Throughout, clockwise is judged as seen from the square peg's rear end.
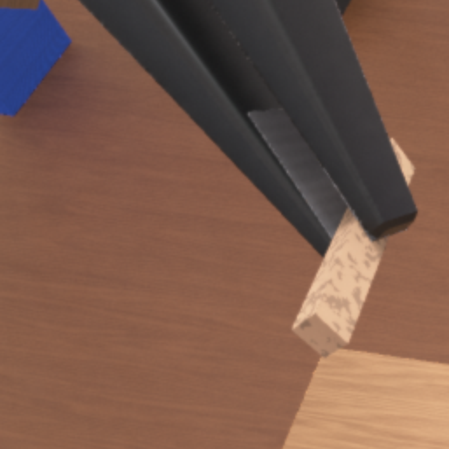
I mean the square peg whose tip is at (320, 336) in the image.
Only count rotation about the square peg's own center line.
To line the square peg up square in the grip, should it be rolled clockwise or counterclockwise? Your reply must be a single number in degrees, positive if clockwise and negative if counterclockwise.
6

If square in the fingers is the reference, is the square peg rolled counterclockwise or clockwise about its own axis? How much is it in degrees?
counterclockwise, 6 degrees
